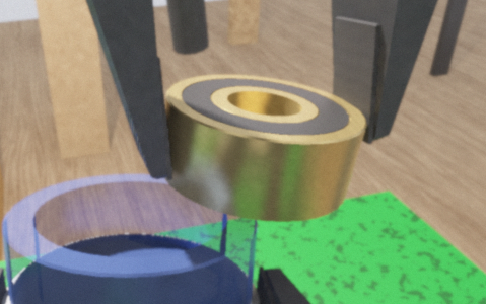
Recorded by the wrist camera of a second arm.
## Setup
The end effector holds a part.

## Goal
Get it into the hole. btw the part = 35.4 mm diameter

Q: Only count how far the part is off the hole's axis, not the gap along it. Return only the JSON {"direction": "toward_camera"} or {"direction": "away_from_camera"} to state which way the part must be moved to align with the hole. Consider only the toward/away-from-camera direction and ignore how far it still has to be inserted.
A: {"direction": "toward_camera"}
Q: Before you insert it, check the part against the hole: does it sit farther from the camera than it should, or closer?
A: Farther
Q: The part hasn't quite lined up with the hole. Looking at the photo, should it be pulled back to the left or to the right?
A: It should be pulled back to the left.
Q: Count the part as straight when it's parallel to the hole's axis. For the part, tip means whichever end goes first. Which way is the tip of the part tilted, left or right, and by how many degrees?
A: Left, 5 degrees
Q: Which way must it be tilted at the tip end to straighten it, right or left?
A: right
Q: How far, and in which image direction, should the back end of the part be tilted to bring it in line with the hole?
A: 5° to the left
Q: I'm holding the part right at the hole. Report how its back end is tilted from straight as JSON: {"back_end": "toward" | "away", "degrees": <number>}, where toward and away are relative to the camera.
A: {"back_end": "toward", "degrees": 8}
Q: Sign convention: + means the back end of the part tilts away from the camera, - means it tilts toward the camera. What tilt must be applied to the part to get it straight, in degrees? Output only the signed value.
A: +8
